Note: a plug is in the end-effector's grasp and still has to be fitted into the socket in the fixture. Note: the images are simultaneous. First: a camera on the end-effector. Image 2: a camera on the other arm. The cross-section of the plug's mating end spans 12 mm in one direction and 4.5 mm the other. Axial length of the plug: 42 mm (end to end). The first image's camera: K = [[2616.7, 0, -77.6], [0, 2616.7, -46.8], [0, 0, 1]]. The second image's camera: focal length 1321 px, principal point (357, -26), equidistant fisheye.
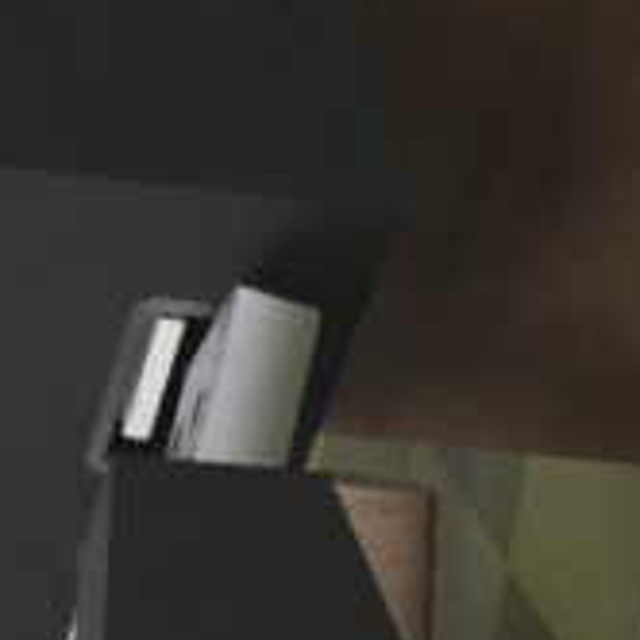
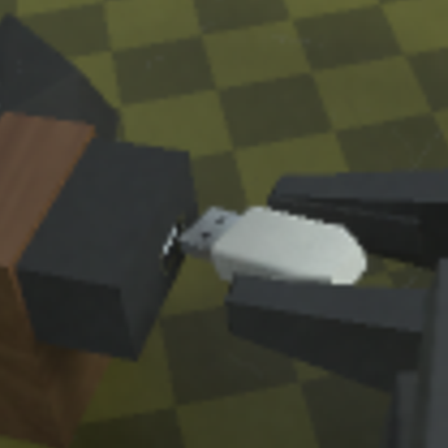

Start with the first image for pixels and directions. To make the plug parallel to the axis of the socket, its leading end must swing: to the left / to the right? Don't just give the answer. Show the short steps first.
Leading end at (253, 338)
10 mm back along its center line: (209, 517)
If it were straight, that would be at (274, 492)
The difference has a component of 66.9 px to the left
At about 20.4 px/mm, that's 66.9 / 20.4 = 3.3 mm
Its tail end leans asin(3.3 / 10) = 19° that way, so its leading end points to the right
Final answer: left
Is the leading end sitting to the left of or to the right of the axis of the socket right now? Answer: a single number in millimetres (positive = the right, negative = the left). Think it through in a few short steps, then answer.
Leading end at (253, 338), socket at (170, 393)
Gap along the axis ≈ 2.6 mm
Pushed straight in, it lands at (248, 300)
Its miss has a component of 88.2 px to the right
Scale that way ≈ 18.83 px/mm
Offset = 88.2 / 18.83 = 4.7 mm
Final answer: 4.7
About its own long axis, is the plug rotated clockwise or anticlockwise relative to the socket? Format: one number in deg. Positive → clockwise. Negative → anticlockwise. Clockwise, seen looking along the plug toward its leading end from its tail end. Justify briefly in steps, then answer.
Across its leading end, its midline runs from (212, 325) to (295, 352)
Matched to the socket, that would run from (212, 325) to (295, 351)
So it's rolled about 1° clockwise
Final answer: 1
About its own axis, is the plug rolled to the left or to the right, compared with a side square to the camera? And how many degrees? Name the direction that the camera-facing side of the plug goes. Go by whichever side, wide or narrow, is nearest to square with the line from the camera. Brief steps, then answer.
Across its leading end, its midline runs from (212, 325) to (295, 352)
Square to the camera, that would run from (211, 327) to (296, 350)
So it's rolled about 7° to the right
Final answer: right, 7°
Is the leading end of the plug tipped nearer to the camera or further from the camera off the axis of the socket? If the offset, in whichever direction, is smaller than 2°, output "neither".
nearer
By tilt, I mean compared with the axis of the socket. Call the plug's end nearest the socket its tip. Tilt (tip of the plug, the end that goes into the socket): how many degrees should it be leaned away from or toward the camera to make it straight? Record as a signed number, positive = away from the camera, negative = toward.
17°
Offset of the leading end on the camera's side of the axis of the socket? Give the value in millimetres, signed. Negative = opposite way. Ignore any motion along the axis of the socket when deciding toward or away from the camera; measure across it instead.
6.7
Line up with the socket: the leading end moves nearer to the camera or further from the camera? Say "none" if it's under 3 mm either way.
further
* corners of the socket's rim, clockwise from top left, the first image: (148, 309), (242, 319), (191, 471), (102, 462)
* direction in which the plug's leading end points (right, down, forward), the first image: [0.28, -0.82, 0.50]
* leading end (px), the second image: (197, 230)
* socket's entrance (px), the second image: (173, 244)
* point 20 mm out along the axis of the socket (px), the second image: (261, 258)
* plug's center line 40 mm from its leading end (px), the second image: (339, 269)
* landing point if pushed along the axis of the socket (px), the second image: (186, 228)
